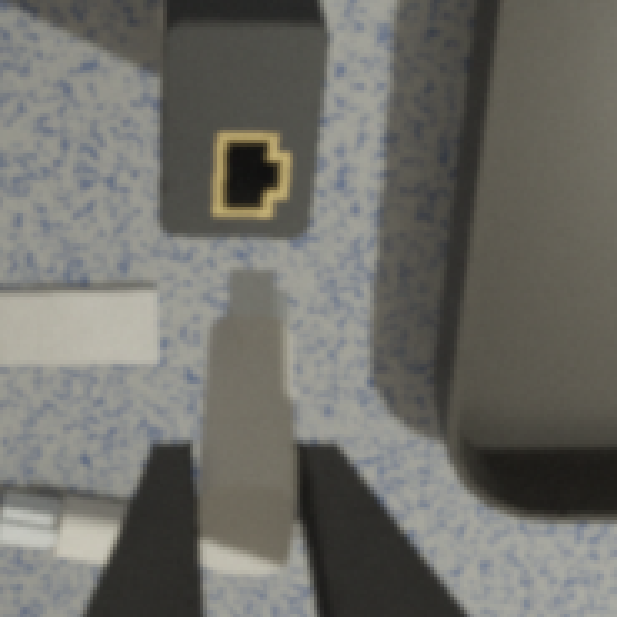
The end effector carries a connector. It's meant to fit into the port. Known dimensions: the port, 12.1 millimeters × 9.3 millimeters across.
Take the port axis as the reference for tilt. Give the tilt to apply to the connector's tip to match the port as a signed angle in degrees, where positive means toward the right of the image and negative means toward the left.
-3°

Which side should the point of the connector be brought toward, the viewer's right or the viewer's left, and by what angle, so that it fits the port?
The viewer's left, 3°

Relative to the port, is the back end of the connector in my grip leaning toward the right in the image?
No

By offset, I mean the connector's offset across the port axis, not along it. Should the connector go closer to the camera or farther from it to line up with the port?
Closer

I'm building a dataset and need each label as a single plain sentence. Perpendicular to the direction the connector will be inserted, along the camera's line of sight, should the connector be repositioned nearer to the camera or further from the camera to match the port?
It should be repositioned nearer to the camera.
